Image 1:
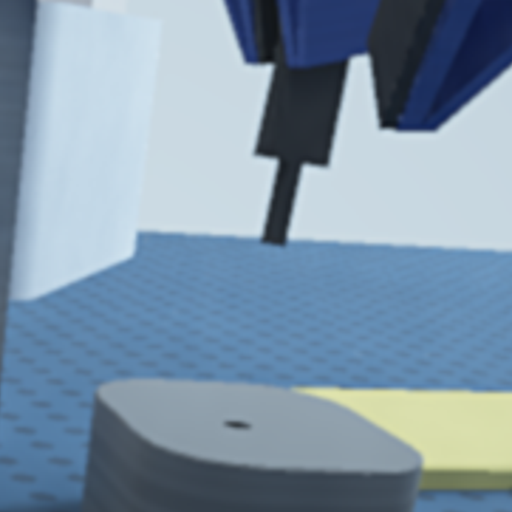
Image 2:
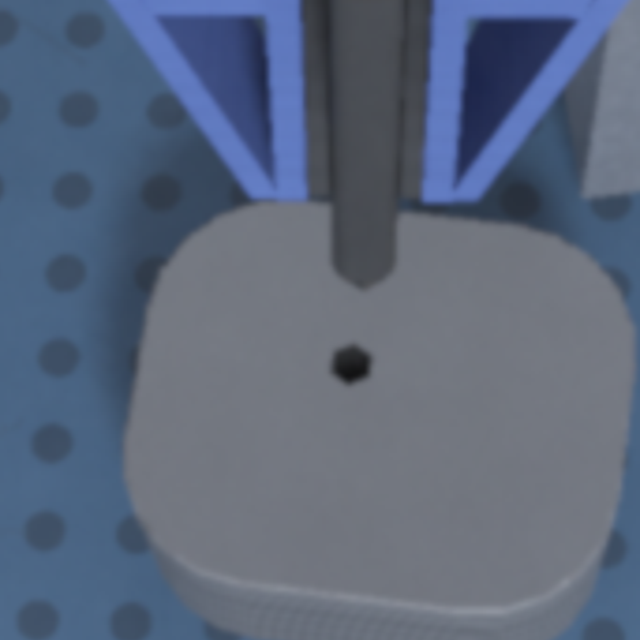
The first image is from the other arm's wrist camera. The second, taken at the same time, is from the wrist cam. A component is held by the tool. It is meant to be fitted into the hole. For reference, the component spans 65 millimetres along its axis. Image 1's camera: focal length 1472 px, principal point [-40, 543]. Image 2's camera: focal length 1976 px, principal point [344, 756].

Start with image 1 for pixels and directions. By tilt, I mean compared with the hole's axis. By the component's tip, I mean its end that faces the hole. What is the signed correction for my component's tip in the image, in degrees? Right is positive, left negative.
3°

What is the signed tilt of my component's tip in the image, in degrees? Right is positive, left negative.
-3°

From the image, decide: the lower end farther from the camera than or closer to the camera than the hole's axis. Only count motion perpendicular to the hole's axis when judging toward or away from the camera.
farther

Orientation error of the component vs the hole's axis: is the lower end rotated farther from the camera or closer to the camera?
closer
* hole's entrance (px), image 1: [237, 425]
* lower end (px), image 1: [272, 245]
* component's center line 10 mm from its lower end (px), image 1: [290, 162]
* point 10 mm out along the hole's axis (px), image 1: [249, 347]
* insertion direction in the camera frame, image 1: [-0.09, 0.94, 0.33]
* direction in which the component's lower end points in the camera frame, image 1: [-0.16, 0.95, 0.27]
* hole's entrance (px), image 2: [351, 364]
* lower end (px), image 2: [363, 268]
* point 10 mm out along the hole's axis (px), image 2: [347, 314]
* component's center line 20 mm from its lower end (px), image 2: [365, 155]
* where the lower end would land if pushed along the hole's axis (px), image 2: [371, 386]
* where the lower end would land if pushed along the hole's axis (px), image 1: [245, 421]
